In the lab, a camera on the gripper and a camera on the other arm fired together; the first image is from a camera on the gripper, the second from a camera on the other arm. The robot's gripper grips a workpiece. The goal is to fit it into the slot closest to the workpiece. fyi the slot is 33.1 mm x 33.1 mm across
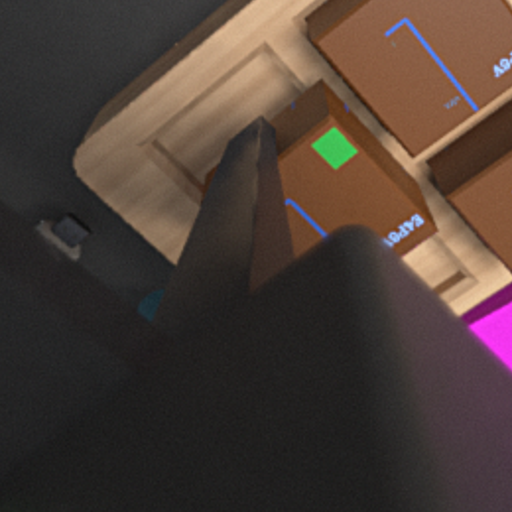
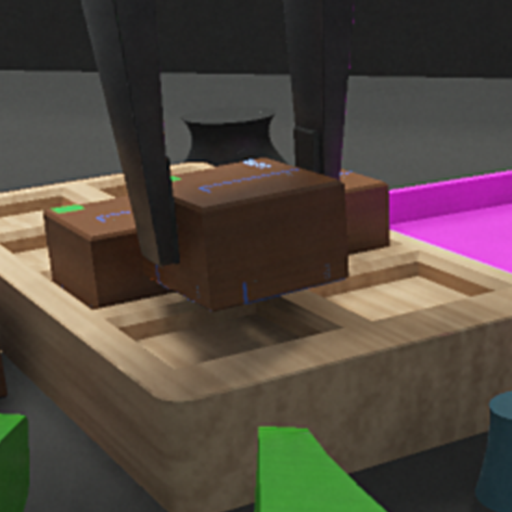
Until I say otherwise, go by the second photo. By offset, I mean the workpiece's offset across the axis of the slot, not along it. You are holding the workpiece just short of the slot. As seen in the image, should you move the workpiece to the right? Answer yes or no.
No
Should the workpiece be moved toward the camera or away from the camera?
toward the camera
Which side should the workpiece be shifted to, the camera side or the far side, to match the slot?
The camera side, 11 mm.
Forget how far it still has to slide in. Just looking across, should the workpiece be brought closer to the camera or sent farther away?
closer
